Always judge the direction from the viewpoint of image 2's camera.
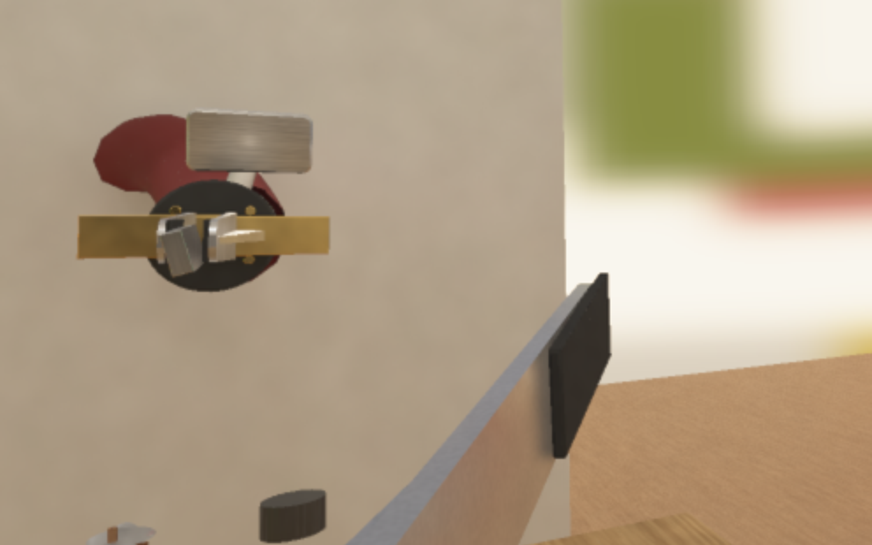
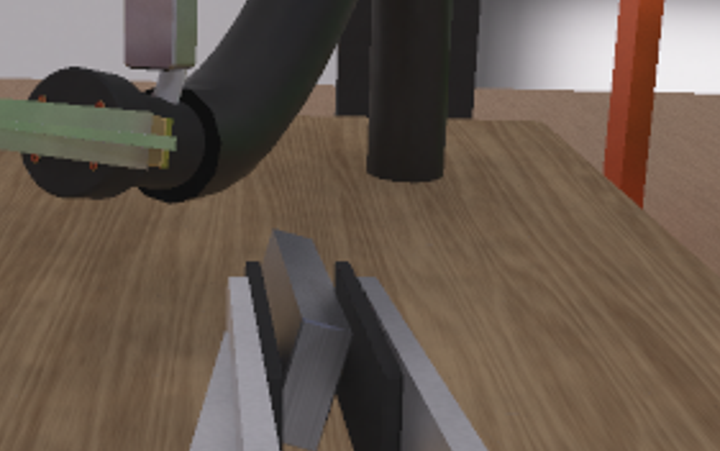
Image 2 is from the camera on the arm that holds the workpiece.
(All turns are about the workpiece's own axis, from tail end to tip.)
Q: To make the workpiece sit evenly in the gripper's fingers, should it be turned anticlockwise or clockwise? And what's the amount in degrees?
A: Anticlockwise, 16 degrees

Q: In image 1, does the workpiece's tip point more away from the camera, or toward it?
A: Toward
